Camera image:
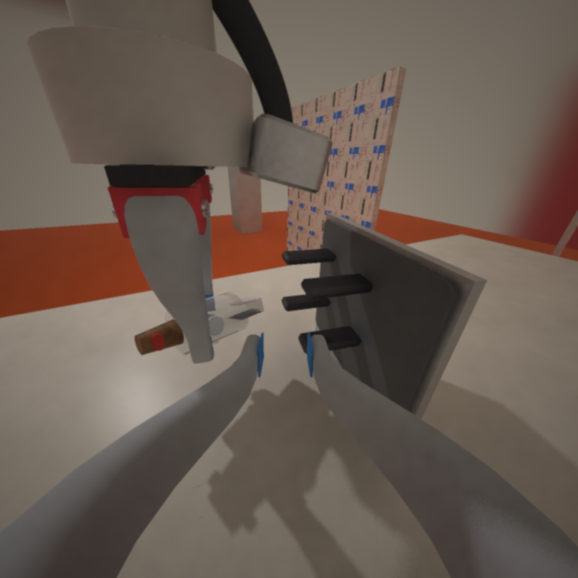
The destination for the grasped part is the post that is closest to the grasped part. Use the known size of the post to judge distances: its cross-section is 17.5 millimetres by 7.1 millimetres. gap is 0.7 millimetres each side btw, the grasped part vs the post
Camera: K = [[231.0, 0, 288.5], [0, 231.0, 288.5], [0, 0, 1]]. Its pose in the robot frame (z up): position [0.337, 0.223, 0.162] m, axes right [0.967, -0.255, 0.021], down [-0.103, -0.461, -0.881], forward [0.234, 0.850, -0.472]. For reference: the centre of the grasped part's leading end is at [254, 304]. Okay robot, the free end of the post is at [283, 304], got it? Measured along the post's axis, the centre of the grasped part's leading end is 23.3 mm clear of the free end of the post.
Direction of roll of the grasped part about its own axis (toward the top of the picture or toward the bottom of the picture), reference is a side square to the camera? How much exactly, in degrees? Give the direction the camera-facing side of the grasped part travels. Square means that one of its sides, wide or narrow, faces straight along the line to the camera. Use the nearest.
Down, 13.5 degrees
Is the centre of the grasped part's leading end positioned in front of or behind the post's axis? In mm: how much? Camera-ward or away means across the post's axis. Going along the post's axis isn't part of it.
Can't tell exactly from this view: somewhere between 7.0 mm in front and 11.0 mm behind. A closer look or another angle would help.
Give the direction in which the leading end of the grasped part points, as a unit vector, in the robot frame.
[0.84, 0.53, -0.11]
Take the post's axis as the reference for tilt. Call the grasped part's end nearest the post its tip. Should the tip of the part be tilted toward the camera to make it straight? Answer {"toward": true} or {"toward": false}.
{"toward": true}
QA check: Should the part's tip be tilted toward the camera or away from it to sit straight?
The tip should be tilted 31.3° toward the camera.
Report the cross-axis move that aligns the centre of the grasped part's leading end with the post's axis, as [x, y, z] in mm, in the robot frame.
[0.0, -6.4, 0.4]
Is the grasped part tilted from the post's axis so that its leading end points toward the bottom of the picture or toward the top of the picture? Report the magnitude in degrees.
Up, 10.8 degrees
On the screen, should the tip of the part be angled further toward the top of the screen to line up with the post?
No
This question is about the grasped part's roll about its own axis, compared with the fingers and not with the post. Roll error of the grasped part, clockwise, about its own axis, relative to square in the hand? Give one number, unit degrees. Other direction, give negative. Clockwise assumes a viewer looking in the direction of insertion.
-25.2
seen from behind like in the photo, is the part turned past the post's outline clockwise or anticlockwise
anticlockwise
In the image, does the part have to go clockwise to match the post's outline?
Yes.
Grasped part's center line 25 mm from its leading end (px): [229, 313]
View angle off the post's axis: 78.3 degrees
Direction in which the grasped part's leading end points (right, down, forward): [0.67, -0.23, 0.70]
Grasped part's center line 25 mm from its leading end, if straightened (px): [223, 307]
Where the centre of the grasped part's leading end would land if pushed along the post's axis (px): [281, 300]
